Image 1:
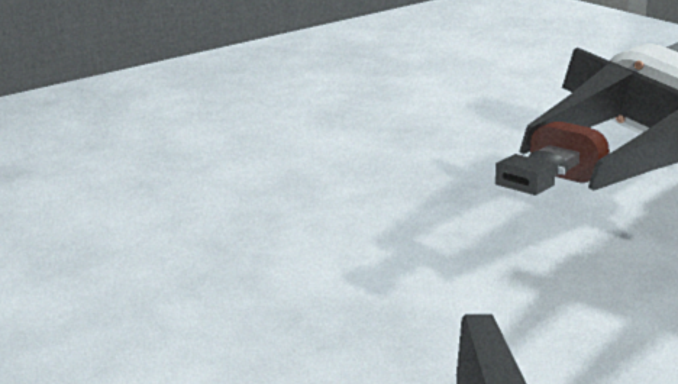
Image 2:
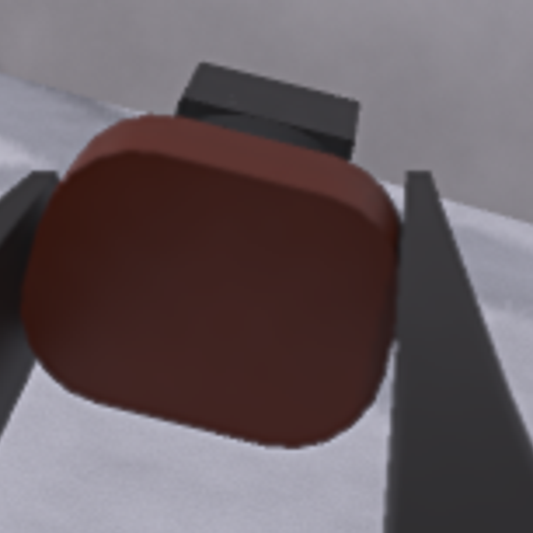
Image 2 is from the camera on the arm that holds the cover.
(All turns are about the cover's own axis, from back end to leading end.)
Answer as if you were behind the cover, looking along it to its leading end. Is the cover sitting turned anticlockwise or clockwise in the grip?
Clockwise

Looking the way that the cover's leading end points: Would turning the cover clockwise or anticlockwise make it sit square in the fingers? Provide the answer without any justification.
Anticlockwise

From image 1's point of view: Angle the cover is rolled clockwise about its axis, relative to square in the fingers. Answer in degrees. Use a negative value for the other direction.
-14

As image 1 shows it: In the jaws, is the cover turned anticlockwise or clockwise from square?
Anticlockwise
